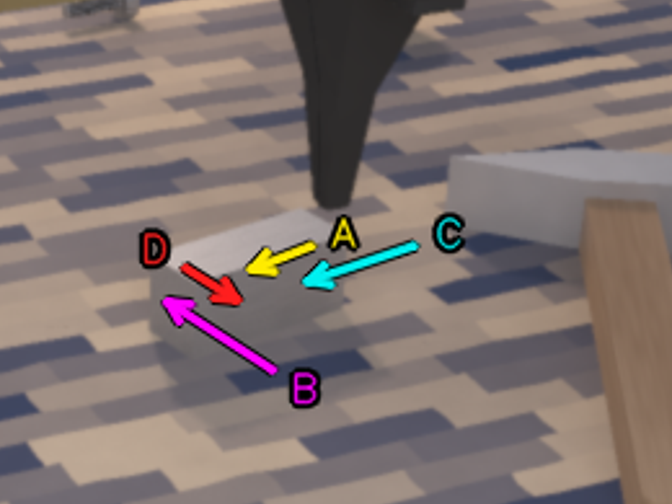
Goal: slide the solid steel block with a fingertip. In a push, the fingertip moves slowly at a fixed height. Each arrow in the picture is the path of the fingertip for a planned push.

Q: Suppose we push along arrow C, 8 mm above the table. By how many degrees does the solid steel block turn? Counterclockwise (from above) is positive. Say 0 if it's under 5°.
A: 0
